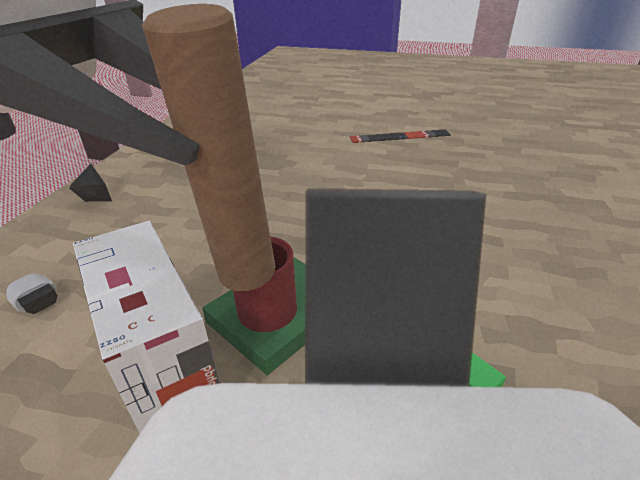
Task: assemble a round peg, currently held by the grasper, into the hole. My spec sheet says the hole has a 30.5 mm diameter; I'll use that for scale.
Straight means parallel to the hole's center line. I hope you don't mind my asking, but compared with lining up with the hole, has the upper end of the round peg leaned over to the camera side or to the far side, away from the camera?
Camera side

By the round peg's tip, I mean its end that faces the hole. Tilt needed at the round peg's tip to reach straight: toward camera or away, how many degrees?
Toward, 5°

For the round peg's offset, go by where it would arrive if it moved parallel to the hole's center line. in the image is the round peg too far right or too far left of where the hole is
too far left

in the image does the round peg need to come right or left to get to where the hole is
right

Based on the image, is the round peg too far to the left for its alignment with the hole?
Yes

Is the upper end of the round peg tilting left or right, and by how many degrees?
Left, 3 degrees

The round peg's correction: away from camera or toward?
Away from the camera.

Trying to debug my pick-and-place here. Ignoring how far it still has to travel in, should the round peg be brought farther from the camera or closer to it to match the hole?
Farther

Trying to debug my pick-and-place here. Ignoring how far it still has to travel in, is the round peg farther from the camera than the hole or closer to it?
Closer
